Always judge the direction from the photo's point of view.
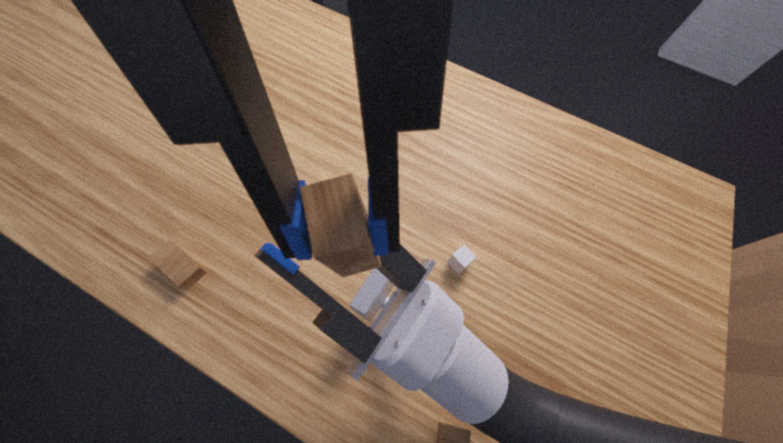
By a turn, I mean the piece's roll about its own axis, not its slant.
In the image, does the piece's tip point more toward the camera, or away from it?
away
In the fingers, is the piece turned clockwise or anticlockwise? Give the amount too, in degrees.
12 deg anticlockwise
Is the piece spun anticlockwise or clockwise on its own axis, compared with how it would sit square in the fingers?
anticlockwise
